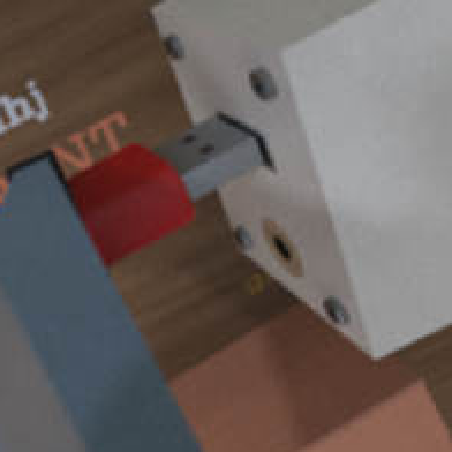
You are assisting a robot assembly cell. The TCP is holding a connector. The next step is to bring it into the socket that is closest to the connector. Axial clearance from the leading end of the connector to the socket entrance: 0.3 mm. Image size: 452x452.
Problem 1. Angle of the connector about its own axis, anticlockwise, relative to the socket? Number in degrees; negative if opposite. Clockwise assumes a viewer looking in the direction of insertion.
0

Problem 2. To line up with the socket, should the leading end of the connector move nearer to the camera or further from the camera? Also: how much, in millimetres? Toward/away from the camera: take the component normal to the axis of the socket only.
Nearer, 1.1 mm

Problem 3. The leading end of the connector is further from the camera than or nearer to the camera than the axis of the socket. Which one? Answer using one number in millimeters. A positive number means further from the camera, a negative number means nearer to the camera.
1.1

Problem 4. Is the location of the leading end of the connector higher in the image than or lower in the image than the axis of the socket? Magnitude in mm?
Higher, 0.6 mm
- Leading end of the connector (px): (238, 137)
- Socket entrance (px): (244, 139)
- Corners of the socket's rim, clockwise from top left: (218, 112), (263, 137), (273, 168), (228, 141)
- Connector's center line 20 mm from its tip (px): (116, 204)
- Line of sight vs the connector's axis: 71°
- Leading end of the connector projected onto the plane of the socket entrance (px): (240, 136)
